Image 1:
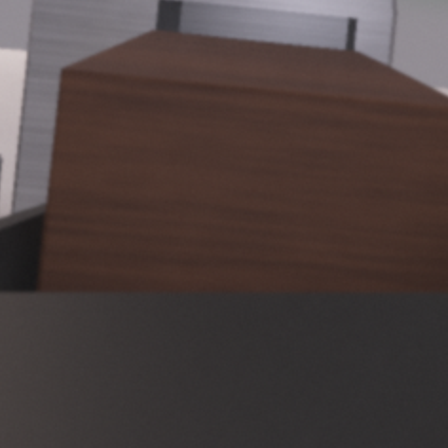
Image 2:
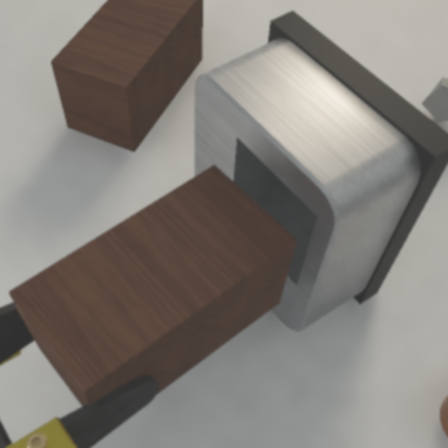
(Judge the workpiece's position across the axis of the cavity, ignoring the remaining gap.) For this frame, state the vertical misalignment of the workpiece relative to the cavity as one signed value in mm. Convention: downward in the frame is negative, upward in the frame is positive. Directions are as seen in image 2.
-3.5 mm
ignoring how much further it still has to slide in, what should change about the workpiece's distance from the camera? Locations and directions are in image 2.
make it closer
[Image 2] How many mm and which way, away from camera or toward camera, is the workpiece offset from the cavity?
5.0 mm away from the camera.
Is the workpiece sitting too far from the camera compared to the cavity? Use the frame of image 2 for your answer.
Yes
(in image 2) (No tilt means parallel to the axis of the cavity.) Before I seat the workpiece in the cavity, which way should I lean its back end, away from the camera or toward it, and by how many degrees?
Away from the camera, by 2 degrees.
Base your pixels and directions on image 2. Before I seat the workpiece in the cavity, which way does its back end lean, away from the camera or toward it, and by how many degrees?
Toward the camera, by 2 degrees.
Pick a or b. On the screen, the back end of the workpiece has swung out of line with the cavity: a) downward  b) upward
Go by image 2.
a
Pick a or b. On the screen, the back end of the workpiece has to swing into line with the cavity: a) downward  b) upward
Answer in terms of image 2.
b
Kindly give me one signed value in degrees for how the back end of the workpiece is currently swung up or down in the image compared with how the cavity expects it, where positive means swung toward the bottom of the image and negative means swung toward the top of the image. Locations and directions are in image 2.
+4°
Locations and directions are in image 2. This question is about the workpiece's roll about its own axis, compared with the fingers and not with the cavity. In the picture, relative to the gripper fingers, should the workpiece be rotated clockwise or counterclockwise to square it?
It should be rotated counterclockwise.
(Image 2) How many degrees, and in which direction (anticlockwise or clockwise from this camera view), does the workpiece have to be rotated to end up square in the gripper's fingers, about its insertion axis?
6°, anticlockwise
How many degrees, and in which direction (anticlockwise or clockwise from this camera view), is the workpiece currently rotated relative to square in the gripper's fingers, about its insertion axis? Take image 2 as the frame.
6°, clockwise
